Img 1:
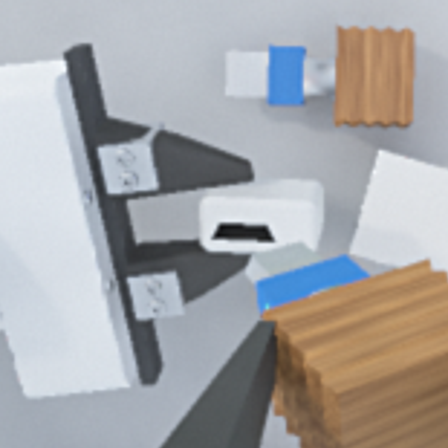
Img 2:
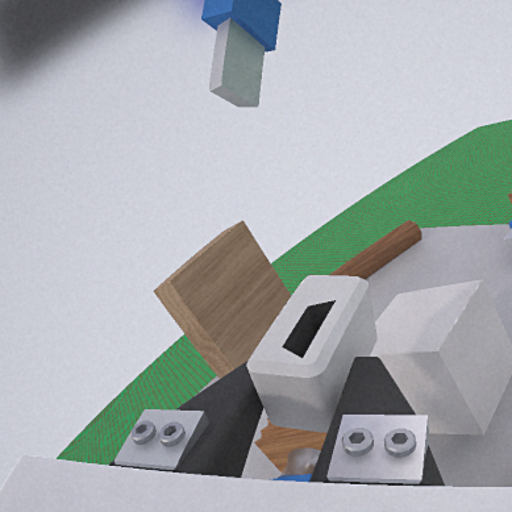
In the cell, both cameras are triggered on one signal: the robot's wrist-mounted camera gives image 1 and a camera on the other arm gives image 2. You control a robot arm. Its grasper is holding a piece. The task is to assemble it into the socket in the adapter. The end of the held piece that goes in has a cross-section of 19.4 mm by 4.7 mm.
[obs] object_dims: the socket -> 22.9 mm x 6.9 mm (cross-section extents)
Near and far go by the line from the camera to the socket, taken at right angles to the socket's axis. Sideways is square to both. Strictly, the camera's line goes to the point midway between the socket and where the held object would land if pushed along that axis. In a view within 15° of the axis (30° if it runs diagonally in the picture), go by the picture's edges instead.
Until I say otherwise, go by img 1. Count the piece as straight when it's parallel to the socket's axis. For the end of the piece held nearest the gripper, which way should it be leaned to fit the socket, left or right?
left
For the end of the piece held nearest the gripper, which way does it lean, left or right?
right
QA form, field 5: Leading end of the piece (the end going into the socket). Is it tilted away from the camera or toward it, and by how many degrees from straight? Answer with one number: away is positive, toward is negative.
15°
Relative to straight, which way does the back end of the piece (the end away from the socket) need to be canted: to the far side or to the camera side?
Far side
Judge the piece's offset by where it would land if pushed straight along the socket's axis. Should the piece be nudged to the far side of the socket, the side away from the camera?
Yes
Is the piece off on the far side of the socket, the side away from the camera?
No
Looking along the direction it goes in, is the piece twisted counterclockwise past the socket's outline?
Yes.
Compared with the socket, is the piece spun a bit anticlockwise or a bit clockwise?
anticlockwise
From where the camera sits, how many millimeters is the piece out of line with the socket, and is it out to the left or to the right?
12.2 mm, to the right
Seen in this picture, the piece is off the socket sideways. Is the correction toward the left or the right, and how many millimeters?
Toward the left, 12.2 mm
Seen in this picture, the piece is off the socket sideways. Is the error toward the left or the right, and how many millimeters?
Toward the right, 12.2 mm
